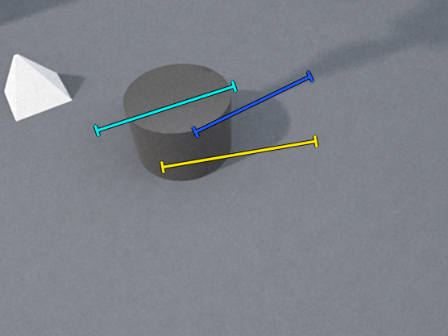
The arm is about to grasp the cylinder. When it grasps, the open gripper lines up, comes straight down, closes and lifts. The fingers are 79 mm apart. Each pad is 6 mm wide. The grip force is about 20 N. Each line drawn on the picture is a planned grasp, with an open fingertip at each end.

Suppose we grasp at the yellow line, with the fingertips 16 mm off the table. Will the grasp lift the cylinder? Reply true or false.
false
